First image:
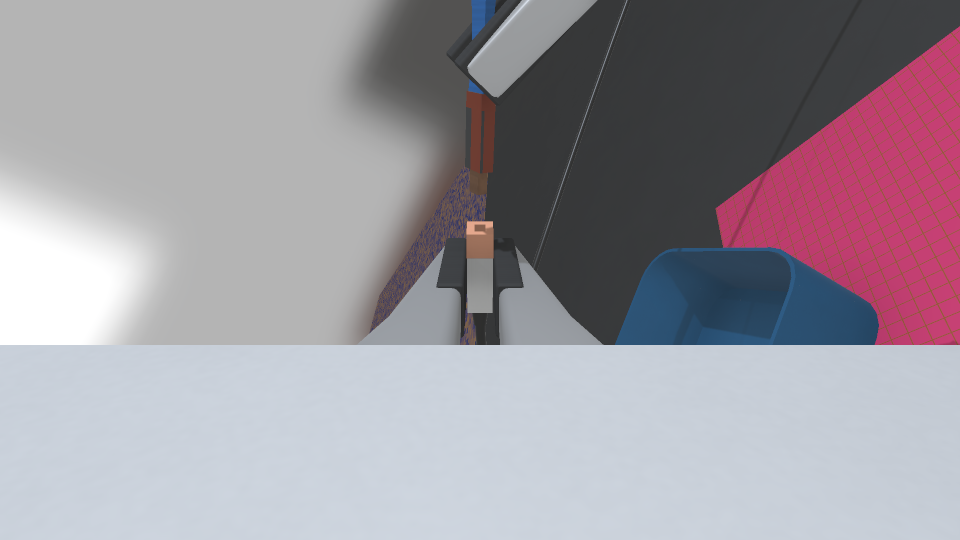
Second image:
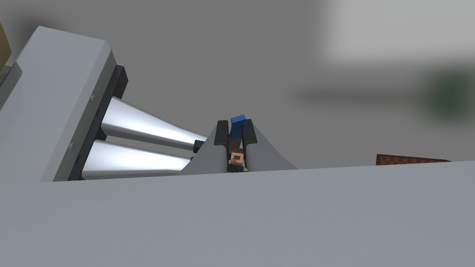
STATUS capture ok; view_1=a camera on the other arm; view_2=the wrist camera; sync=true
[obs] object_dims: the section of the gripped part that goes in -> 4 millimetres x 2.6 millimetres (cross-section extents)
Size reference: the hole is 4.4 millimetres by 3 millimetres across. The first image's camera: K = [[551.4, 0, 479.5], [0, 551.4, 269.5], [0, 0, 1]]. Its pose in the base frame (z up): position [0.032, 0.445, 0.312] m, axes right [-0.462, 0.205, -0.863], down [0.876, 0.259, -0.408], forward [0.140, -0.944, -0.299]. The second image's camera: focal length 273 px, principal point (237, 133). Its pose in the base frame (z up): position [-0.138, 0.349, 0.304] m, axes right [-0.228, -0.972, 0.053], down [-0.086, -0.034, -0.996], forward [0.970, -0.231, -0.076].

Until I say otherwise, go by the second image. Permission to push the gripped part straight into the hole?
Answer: Not yet. Swing the gripped part's back end 4 deg left and 2 deg away from the camera, pivoting on its tip. Turn it 29 deg clockwise, as seen from its back end. Shift the gripped part 3.0 mm right and 0.9 mm toward the camera. Then guide it straight in.

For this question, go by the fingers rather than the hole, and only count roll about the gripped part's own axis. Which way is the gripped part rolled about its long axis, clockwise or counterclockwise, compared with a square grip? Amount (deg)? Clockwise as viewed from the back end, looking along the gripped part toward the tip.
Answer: Hard to tell from this view: somewhere between 11 deg counterclockwise and 47 deg counterclockwise. I'd look again from closer, or from another side.

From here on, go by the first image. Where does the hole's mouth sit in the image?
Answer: (479, 227)

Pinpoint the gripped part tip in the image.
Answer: (478, 192)

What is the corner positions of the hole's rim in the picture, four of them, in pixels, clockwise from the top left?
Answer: (474, 224), (485, 224), (485, 231), (474, 231)

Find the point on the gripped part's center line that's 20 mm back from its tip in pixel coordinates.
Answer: (480, 109)

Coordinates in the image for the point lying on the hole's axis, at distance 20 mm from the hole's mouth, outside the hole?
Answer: (479, 153)

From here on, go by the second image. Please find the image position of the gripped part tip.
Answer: (232, 150)

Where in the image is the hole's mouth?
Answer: (237, 157)

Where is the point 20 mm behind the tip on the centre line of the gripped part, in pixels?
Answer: (234, 138)

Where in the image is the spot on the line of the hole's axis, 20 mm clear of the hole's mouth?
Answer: (237, 146)

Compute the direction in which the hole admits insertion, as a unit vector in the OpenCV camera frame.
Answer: [0.00, 0.43, 0.90]

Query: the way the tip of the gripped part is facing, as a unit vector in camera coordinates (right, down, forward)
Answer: [-0.08, 0.40, 0.91]

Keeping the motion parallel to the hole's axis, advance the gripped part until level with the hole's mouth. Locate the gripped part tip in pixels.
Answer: (232, 156)

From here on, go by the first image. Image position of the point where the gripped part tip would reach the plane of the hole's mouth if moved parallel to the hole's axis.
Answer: (478, 232)

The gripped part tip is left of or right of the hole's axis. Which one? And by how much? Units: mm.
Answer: 0.5 mm left

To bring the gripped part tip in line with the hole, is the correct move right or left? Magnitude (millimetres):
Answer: 0.5 mm right
